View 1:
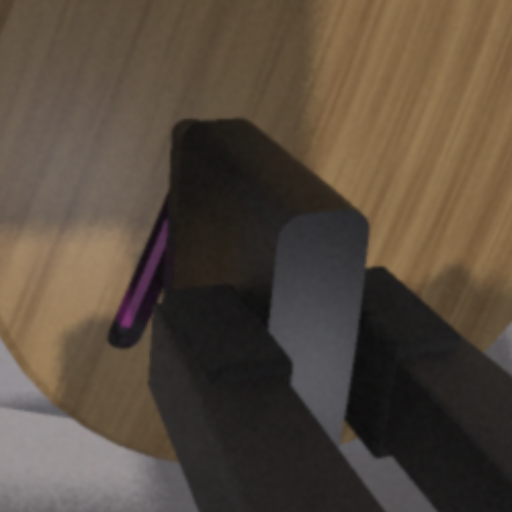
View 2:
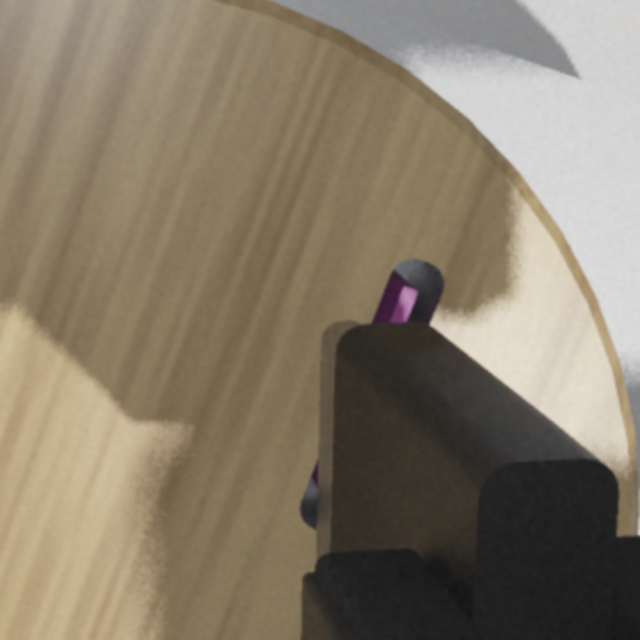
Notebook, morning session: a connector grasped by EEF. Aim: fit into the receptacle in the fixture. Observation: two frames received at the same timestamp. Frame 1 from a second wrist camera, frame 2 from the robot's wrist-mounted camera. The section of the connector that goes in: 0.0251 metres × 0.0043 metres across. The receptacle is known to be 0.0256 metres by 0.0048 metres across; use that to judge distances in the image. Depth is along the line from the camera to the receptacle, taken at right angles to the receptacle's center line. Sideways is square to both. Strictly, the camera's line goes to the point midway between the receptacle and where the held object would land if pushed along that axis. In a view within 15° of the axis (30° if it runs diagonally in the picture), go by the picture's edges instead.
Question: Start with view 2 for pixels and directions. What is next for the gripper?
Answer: Swing the connector's tail end 7° left and 2° up in the image, pivoting on its leading end. Turn it 20° clockwise, as seen from its tail end. Shift the connector 2.5 mm right and 5.3 mm up in the image. Then guide it straight in.
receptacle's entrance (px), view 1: (158, 258)
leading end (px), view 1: (183, 218)
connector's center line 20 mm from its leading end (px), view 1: (240, 289)
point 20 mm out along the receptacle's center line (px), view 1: (229, 337)
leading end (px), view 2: (341, 459)
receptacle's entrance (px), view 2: (371, 398)
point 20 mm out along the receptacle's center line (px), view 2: (432, 482)
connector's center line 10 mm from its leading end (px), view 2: (381, 507)
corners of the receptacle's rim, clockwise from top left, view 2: (398, 252), (451, 271), (344, 538), (293, 521)
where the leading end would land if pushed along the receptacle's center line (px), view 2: (339, 456)
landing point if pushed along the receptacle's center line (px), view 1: (181, 216)
